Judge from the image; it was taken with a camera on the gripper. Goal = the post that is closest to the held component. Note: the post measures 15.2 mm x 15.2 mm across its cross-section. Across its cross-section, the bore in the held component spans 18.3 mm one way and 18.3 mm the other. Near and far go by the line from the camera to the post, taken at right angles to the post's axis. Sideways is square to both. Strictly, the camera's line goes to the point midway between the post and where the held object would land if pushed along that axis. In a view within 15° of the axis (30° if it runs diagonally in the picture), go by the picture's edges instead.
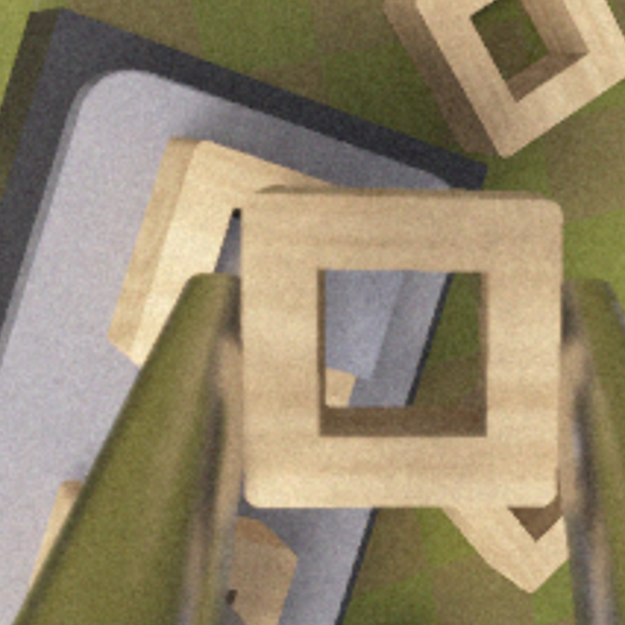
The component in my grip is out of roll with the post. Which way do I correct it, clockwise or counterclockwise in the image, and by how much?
Clockwise, by 18.1°.
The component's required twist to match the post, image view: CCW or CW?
CW
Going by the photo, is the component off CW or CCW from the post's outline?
It's off 18.1° CCW.
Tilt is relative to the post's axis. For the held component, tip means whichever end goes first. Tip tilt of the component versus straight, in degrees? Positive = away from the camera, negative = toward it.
+19.0°
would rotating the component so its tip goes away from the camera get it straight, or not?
no
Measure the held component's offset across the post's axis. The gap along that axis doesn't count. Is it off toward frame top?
Yes
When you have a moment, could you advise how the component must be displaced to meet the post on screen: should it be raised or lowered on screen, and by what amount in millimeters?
Lowered, 1.2 mm
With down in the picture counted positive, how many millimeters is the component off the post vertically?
-1.2 mm
